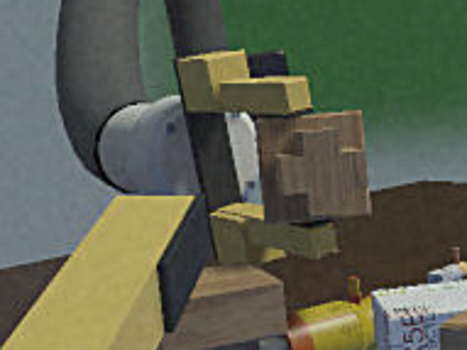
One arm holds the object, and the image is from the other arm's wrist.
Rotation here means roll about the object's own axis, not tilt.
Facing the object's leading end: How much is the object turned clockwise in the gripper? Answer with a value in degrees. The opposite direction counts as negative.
6

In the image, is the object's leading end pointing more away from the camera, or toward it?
toward

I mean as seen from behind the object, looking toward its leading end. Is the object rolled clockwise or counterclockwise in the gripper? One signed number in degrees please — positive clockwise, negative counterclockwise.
-6
